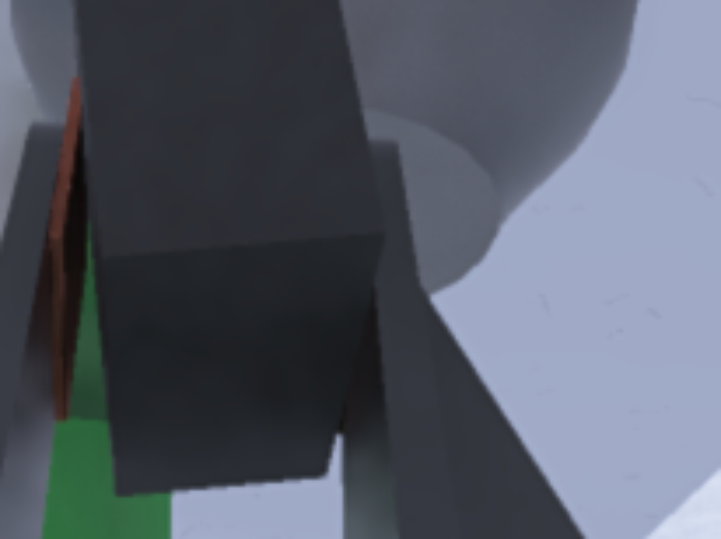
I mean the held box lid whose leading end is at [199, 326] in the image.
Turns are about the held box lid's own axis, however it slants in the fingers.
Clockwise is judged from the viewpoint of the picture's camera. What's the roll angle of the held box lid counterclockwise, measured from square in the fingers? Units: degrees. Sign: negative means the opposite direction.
9.1
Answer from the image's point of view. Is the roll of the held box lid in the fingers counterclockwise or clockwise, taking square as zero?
counterclockwise
